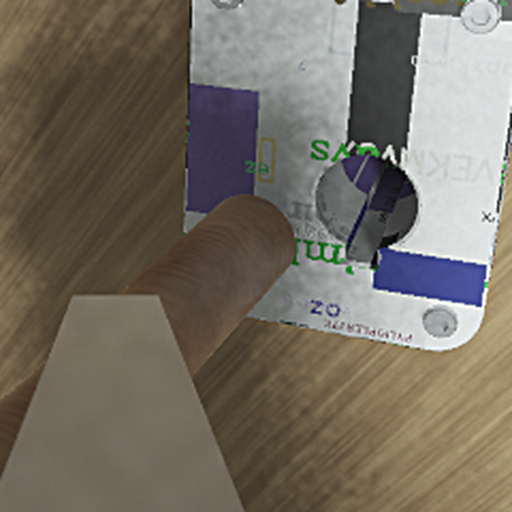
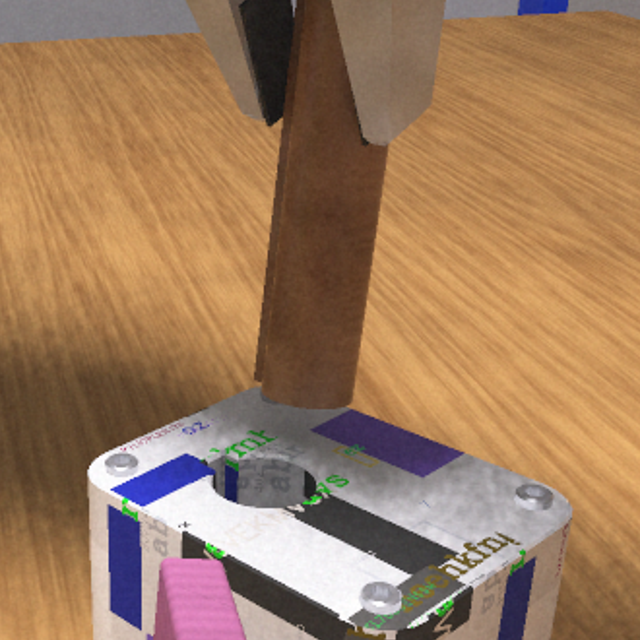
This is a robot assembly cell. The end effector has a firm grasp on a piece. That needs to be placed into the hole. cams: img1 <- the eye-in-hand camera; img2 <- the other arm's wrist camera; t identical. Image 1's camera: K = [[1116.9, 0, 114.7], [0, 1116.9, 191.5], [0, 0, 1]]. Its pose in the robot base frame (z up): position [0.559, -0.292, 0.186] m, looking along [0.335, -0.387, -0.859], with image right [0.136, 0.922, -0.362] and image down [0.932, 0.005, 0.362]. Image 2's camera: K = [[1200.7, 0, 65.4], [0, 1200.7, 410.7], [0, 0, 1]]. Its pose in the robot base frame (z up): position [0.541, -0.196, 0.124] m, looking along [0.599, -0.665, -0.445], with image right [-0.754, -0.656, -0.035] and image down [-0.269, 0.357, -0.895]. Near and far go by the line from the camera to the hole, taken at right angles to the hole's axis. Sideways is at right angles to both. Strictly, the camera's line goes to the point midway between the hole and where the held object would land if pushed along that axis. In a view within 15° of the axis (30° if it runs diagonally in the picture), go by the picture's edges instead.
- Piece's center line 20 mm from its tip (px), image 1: (188, 301)
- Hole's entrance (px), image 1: (365, 204)
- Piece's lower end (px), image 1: (251, 237)
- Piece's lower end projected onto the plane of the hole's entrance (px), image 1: (263, 219)

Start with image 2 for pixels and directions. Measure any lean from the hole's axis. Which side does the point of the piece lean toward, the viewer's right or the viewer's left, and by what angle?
The viewer's left, 4°

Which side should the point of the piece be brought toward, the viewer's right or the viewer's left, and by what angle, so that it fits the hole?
The viewer's right, 4°
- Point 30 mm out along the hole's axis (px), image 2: (273, 273)

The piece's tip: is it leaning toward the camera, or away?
toward
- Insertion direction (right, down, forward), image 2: [0.03, 0.89, 0.45]

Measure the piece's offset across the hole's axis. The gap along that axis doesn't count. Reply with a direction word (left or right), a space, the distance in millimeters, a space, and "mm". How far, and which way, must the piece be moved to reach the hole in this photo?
left 5.3 mm
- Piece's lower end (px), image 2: (306, 394)
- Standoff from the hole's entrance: 6.6 mm
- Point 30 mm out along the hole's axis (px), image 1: (321, 300)
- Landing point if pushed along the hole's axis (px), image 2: (304, 434)
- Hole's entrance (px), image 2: (264, 479)
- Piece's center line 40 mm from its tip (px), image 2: (343, 110)

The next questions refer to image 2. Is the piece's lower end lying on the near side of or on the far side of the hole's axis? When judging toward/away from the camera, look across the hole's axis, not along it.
Far side

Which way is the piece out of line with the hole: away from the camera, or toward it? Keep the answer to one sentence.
It is out of line away from the camera.
